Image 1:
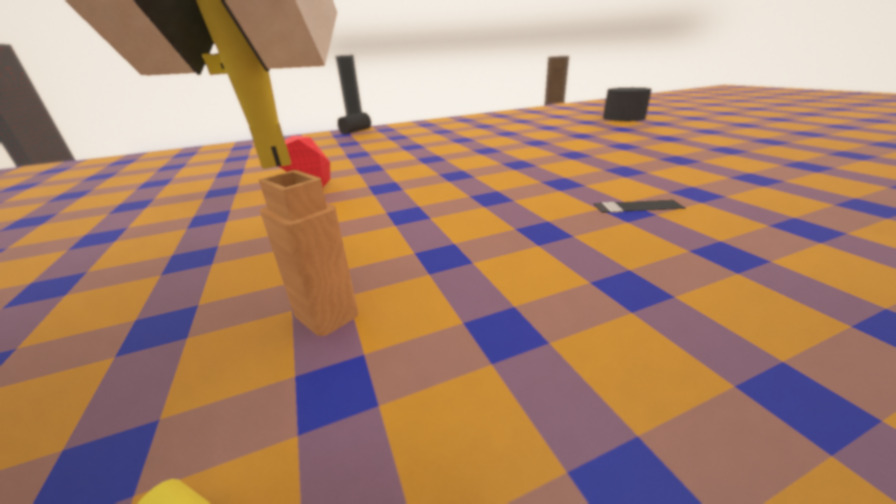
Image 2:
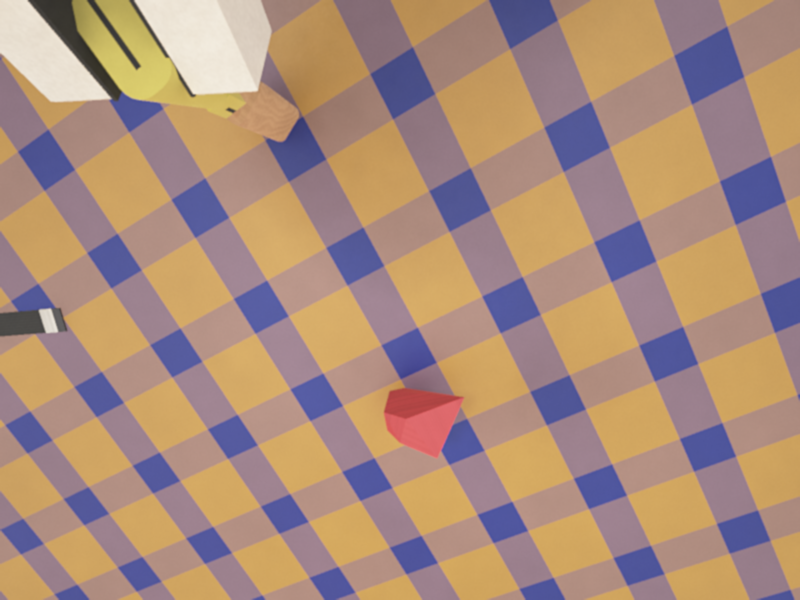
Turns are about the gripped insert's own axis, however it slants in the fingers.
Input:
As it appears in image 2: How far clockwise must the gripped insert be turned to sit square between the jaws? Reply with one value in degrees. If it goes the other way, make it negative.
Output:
31
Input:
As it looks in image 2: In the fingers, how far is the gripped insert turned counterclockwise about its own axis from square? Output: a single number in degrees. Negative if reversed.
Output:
31
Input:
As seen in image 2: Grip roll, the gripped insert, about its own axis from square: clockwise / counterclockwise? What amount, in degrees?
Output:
31 degrees counterclockwise
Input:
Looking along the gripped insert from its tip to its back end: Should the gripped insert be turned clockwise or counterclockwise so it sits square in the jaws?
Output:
Counterclockwise
